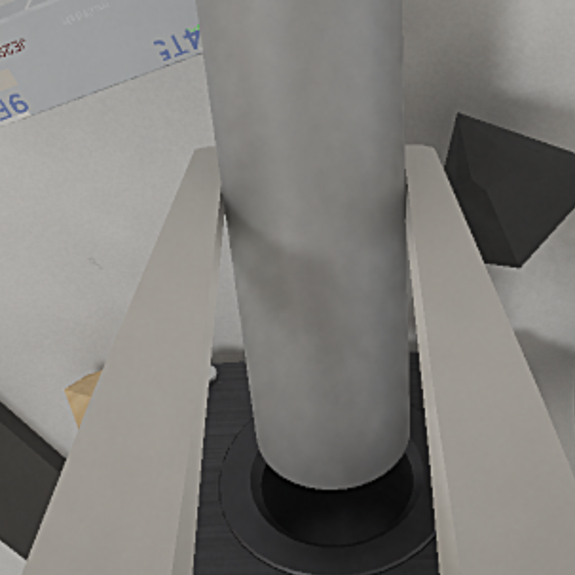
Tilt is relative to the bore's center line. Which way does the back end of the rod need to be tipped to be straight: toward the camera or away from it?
The back end needs to be tipped toward the camera.
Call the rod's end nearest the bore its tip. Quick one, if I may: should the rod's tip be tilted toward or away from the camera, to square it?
Away
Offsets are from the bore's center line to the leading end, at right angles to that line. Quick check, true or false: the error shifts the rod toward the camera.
False
